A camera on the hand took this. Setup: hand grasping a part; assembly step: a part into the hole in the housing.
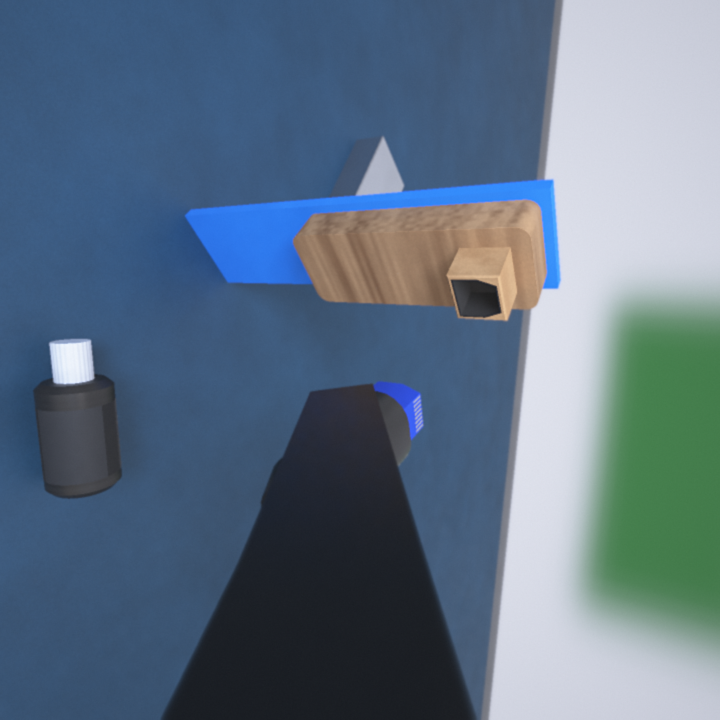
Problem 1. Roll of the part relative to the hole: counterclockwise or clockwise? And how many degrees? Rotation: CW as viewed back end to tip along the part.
1 degree counterclockwise

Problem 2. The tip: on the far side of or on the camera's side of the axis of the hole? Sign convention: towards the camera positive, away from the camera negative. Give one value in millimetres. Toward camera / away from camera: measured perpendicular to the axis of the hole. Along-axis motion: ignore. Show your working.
Tip at [401, 406], hole at [476, 299]
Gap along the axis ≈ 37.9 mm
Pushed straight in, it lands at [450, 298]
Its miss has a component of 8.9 px away from the camera
Scale that way ≈ 2.6 px/mm
Offset = 8.9 / 2.6 = 3.4 mm
Answer: -3.4

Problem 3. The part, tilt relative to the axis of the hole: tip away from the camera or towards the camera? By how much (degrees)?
24 degrees away

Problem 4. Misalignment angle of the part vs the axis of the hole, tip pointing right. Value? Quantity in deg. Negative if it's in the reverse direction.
12

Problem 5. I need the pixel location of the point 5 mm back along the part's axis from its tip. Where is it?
[391, 416]

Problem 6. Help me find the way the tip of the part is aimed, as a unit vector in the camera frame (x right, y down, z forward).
[0.50, -0.37, 0.78]

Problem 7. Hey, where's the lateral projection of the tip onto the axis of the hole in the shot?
[431, 411]
